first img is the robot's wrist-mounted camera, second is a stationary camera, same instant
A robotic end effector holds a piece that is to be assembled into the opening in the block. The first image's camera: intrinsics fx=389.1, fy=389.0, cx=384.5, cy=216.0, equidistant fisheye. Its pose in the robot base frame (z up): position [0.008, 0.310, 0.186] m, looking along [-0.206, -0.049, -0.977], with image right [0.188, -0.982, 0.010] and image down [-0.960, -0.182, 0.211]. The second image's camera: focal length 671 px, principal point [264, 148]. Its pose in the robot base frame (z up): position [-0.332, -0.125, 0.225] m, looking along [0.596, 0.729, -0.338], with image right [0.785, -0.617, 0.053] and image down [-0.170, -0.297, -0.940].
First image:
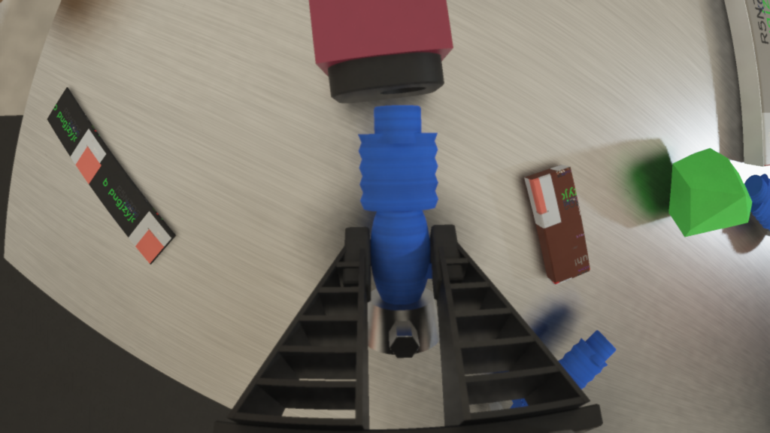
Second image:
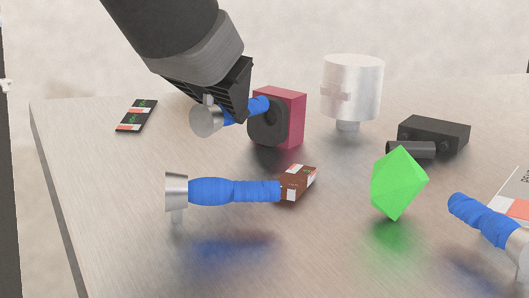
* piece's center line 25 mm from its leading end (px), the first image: [399, 188]
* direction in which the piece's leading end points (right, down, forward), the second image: [0.64, -0.23, 0.74]
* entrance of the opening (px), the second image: [269, 117]
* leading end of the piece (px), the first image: [397, 106]

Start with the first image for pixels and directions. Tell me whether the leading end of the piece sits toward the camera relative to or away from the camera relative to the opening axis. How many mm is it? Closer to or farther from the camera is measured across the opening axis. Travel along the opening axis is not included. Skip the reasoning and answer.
toward, 13 mm

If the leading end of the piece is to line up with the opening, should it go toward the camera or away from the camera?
away
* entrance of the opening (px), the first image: [403, 90]
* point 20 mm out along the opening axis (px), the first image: [410, 149]
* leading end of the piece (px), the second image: [263, 103]

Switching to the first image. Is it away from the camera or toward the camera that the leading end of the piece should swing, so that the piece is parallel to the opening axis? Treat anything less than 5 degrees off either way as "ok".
ok

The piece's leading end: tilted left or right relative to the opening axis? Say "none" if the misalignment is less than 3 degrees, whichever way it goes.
right

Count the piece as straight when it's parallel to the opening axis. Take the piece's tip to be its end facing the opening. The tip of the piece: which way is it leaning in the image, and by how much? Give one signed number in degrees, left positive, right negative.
-5°
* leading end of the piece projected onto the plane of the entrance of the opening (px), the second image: [267, 102]
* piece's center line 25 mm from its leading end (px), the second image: [244, 108]
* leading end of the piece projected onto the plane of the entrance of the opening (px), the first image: [394, 87]
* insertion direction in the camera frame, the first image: [-0.12, -0.97, -0.21]

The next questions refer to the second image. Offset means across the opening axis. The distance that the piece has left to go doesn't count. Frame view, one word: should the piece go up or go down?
down

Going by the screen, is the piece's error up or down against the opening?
The error is up on the screen.
